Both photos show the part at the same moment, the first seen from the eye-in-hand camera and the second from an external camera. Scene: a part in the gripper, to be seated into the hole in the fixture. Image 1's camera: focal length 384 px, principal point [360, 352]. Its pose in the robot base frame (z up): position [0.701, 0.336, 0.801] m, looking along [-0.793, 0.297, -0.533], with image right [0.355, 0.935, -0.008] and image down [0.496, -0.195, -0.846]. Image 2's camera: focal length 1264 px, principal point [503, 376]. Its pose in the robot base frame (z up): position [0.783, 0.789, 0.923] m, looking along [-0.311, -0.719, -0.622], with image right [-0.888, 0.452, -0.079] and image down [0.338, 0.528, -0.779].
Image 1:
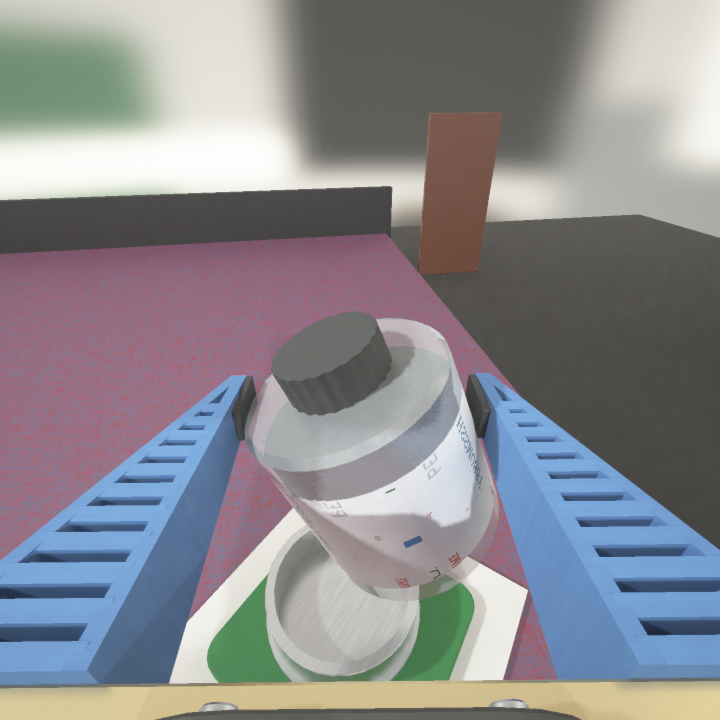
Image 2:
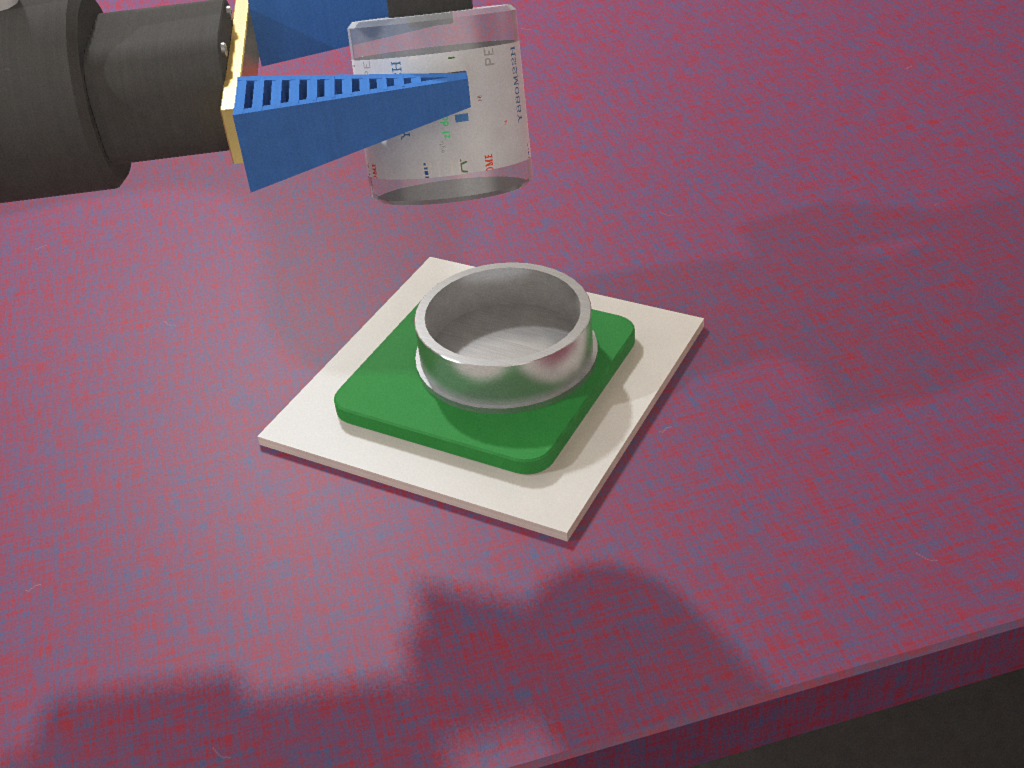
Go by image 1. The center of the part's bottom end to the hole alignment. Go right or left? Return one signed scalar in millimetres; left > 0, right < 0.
29.9

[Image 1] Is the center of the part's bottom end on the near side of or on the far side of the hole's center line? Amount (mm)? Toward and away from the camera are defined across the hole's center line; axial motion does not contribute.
15.3 mm to the near side

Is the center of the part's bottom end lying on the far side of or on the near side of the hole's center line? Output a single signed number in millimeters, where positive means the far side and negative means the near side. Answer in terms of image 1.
-15.3

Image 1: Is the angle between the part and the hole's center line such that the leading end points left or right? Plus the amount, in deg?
21 degrees right

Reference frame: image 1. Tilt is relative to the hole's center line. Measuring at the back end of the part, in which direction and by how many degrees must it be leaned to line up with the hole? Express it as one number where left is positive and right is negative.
-21°
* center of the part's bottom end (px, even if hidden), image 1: [411, 510]
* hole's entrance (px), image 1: [342, 581]
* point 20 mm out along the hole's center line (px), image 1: [340, 560]
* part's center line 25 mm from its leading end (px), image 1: [388, 468]
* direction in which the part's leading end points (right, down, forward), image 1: [0.37, 0.79, 0.49]
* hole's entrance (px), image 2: [502, 311]
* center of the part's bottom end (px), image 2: [452, 190]
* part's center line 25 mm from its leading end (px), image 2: [444, 125]
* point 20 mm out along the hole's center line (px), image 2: [498, 274]
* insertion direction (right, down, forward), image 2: [0.08, 0.78, 0.62]
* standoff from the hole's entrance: 81.9 mm
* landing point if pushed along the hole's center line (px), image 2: [472, 355]
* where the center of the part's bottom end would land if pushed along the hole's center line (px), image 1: [400, 615]
